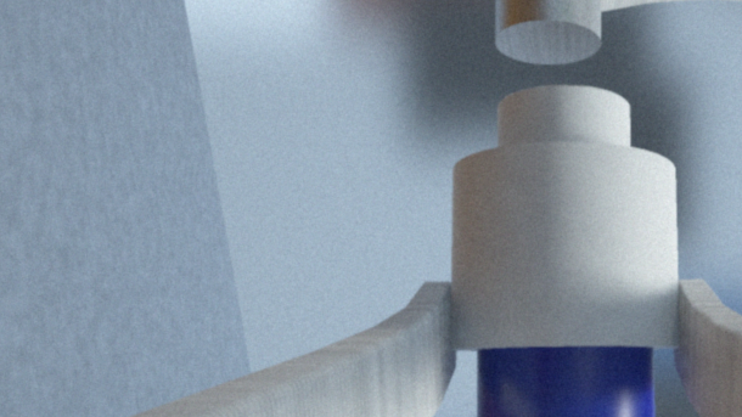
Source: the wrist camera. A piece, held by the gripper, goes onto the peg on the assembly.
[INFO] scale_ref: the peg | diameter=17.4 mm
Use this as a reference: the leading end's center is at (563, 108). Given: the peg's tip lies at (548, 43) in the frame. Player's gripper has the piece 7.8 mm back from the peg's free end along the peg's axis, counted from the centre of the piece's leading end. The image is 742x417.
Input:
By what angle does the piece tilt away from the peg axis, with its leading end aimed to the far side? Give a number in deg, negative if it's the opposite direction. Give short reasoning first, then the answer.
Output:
If it were straight, the piece would be seen about 71° from end-on
It's seen about 71° from end-on
Its back end leans 71 - 71 = 0°
Final answer: 0
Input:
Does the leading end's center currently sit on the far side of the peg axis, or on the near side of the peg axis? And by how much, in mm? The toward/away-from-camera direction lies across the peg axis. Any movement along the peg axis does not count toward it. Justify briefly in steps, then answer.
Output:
Leading end at (563, 108), peg at (548, 43)
Gap along the axis ≈ 7.8 mm
Pushed straight on, it lands at (563, 65)
Its miss has a component of 21.4 px to the far side
Scale that way ≈ 2.36 px/mm
Offset = 21.4 / 2.36 = 9.1 mm
Final answer: 9.1 mm to the far side
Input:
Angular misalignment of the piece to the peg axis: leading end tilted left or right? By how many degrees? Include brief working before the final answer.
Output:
Leading end at (563, 108)
50 mm back along its center line: (565, 396)
If it were straight, that would be at (565, 396)
The difference has a component of 0.0 px left
At about 5.97 px/mm, that's 0.0 / 5.97 = 0.0 mm
Its back end leans asin(0.0 / 50) = 0° that way
Final answer: 0°
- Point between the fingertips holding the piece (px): (565, 322)
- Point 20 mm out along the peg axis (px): (548, 161)
